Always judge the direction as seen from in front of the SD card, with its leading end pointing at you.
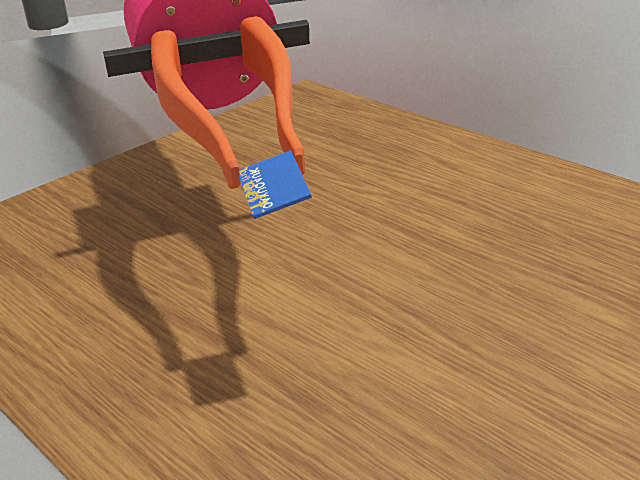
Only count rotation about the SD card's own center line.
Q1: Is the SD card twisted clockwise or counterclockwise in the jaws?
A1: Counterclockwise
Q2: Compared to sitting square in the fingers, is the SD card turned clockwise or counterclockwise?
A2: Counterclockwise
